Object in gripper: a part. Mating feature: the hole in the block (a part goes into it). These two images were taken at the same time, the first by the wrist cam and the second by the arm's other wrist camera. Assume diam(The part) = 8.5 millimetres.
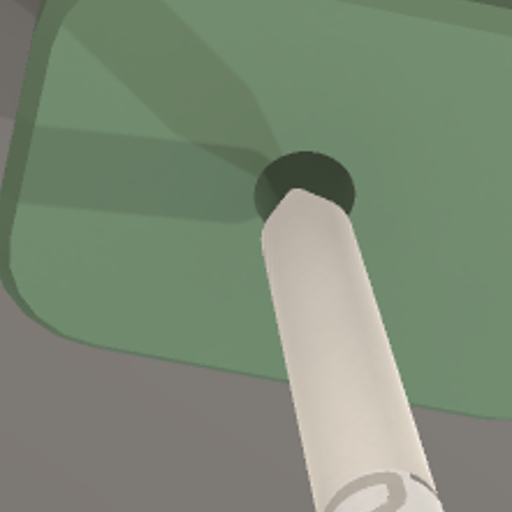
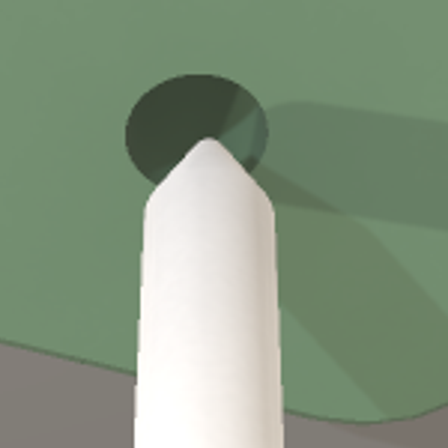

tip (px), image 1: (296, 198)
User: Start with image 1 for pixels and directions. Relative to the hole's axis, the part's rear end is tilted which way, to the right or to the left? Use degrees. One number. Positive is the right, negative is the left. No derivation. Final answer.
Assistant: 4
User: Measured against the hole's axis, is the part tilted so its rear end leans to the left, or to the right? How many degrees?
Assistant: right, 4 degrees
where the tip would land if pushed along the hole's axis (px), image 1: (295, 191)
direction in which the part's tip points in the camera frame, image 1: [-0.08, -0.28, 0.96]
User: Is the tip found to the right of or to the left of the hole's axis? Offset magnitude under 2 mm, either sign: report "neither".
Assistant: neither
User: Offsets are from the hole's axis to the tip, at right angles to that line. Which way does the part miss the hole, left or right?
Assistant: left
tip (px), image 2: (209, 151)
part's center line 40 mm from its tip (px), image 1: (365, 462)
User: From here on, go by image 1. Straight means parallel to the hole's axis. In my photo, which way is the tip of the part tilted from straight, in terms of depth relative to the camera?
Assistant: Away from the camera
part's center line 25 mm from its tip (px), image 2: (208, 400)
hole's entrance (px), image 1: (304, 195)
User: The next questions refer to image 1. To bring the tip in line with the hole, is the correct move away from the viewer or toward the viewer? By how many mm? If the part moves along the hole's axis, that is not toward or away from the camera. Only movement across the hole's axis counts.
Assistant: away, 0.6 mm
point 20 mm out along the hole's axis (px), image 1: (318, 324)
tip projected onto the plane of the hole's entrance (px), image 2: (207, 141)
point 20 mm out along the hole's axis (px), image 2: (218, 305)
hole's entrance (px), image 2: (196, 135)
